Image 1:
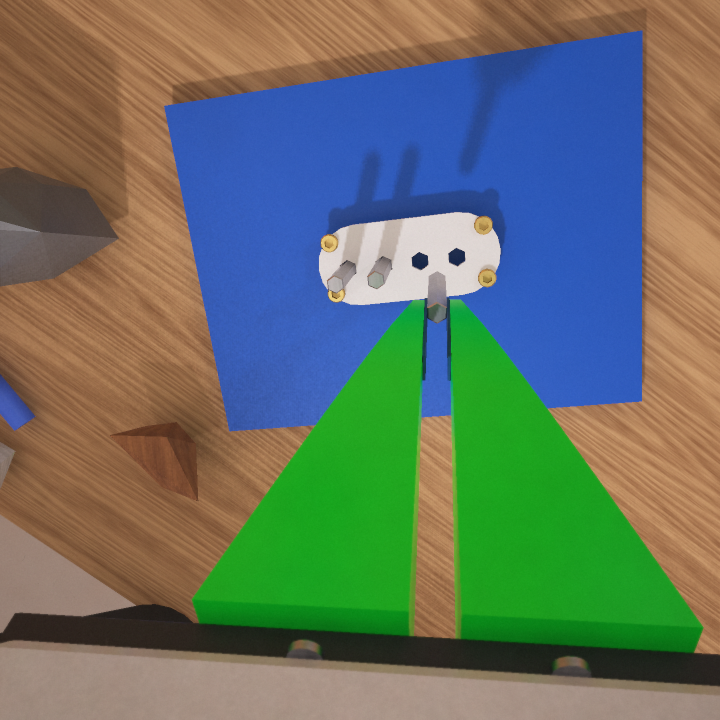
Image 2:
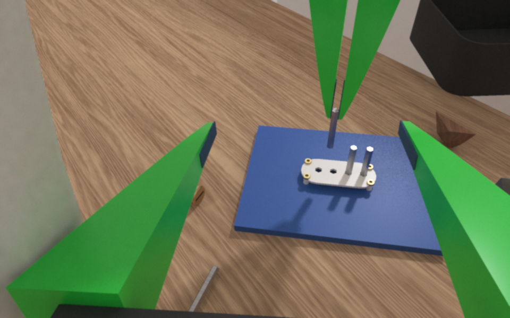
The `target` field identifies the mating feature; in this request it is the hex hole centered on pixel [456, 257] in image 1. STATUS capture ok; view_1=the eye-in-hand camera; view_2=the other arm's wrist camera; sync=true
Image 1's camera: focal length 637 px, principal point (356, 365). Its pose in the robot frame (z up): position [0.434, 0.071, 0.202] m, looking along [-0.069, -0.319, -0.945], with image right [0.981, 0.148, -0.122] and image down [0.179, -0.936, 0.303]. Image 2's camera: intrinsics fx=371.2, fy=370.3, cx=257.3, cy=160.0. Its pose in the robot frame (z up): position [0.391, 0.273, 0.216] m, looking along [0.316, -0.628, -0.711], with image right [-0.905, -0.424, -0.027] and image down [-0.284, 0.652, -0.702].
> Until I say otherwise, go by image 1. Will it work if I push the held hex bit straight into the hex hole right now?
No. Tilt the held hex bit's back end 3° up in the image, pivoting on its tip. Turn it 6° counterclockwise, as seen from its back end. Move the held hex bit 7.0 mm right and 3.8 mm up in the image. Then guide it straight in.
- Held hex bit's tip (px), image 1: (437, 280)
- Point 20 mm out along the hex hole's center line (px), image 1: (458, 265)
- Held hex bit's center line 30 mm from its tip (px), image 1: (437, 304)
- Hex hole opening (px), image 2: (318, 169)
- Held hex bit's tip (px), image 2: (330, 146)
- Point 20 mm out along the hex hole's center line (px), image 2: (320, 154)
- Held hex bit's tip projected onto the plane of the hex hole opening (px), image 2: (326, 168)
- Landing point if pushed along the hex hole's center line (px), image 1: (437, 267)
